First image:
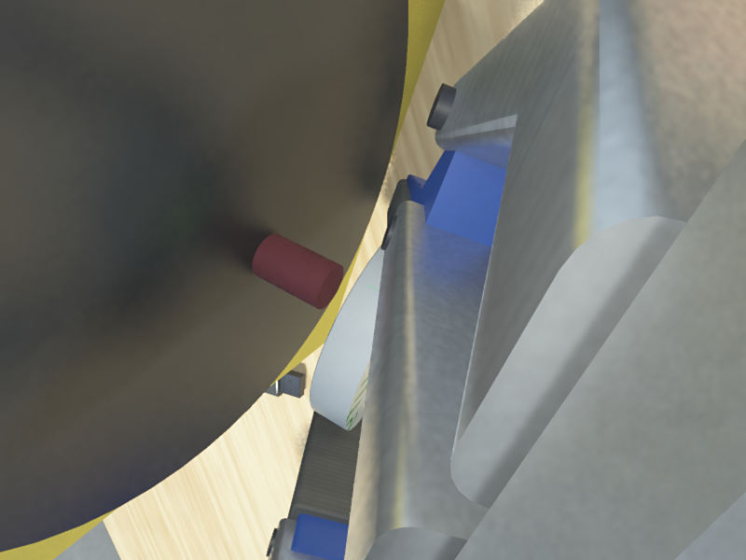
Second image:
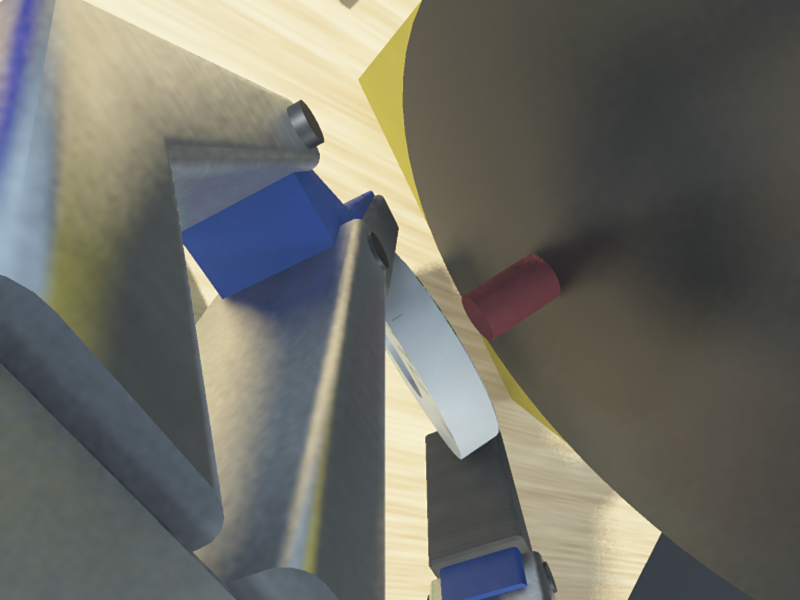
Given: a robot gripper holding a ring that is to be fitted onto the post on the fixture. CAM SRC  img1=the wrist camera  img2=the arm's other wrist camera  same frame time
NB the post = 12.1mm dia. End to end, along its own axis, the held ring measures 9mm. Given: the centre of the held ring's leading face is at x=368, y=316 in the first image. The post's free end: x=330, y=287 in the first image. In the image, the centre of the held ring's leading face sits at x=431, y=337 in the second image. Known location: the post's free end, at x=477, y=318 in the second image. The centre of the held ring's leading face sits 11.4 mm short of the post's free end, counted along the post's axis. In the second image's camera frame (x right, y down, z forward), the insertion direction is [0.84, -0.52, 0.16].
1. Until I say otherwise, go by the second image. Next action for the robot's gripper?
It's lined up and straight, so push it straight on.
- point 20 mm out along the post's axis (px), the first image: x=403, y=325
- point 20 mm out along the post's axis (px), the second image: x=403, y=365
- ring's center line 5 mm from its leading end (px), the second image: x=412, y=349
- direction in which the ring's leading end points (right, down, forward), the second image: [0.85, -0.51, 0.15]
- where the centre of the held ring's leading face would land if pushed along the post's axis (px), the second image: x=473, y=310
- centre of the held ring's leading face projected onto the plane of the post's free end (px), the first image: x=327, y=295
